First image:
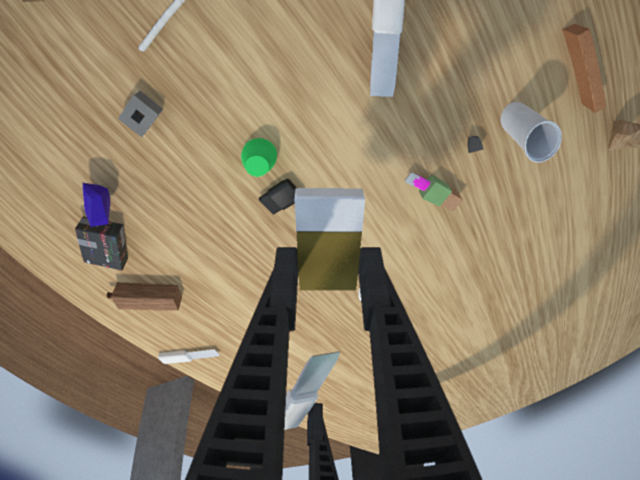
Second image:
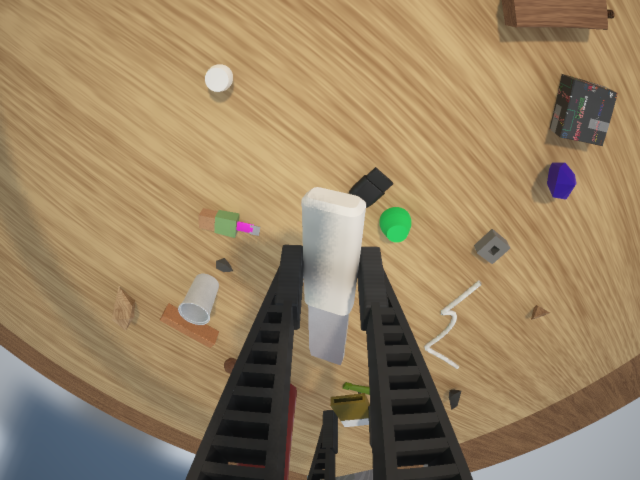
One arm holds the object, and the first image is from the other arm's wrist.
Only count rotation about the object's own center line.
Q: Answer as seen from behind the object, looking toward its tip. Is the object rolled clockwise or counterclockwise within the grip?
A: Clockwise
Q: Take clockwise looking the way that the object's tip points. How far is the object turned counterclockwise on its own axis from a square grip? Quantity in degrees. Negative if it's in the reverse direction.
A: -21
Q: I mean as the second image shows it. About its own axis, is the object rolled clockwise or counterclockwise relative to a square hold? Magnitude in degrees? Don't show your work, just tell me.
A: Clockwise, 21 deg
